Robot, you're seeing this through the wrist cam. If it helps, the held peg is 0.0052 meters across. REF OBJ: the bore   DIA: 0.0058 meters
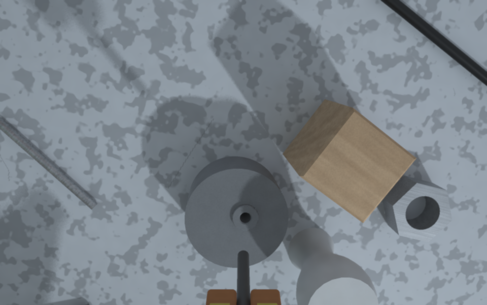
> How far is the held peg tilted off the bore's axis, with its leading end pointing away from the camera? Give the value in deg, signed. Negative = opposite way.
-3
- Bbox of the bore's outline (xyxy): [239, 212, 251, 223]
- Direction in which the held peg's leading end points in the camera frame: [0.00, -0.25, 0.97]
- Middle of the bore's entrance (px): (245, 218)
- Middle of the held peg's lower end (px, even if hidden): (243, 254)
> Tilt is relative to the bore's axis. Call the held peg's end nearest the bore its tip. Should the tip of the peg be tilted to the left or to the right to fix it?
The tip should be tilted to the left.
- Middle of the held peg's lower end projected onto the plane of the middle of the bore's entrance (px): (239, 230)
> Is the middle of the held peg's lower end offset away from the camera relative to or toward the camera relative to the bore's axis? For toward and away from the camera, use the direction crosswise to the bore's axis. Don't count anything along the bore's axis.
Away
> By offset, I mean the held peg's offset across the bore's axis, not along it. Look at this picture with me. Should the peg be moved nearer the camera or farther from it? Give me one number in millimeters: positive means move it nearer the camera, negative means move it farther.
+6 mm
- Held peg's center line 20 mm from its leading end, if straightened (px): (246, 275)
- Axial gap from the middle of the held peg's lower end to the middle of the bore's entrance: 29 mm
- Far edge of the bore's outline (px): (246, 223)
